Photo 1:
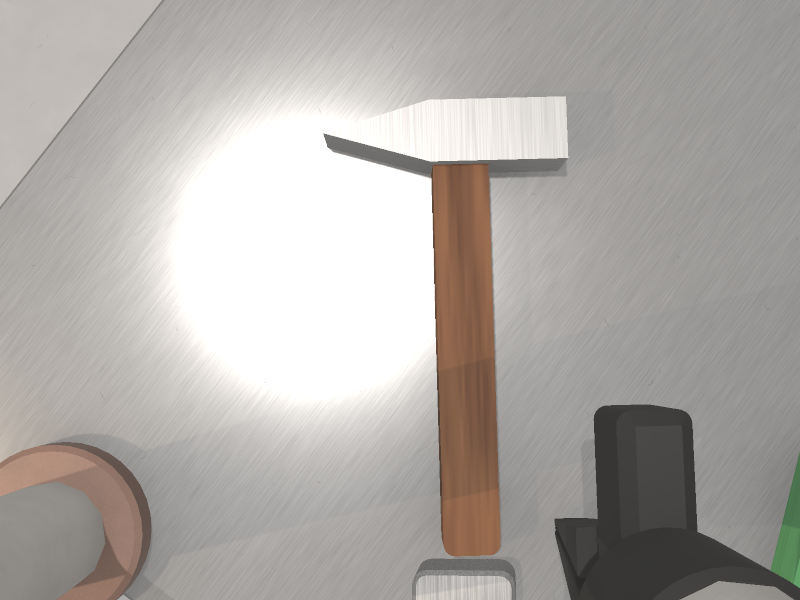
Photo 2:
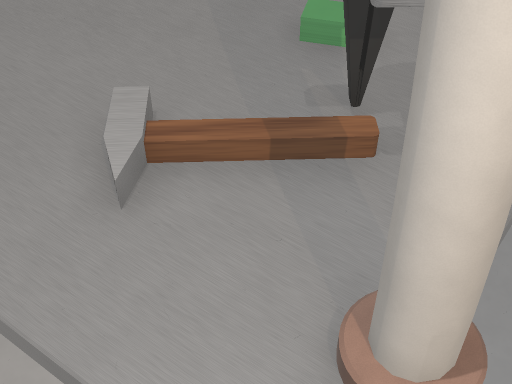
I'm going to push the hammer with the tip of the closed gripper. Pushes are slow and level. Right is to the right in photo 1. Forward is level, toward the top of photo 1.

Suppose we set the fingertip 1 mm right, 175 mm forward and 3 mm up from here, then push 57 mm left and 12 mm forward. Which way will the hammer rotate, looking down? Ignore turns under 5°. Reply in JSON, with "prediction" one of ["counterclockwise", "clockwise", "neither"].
{"prediction": "neither"}
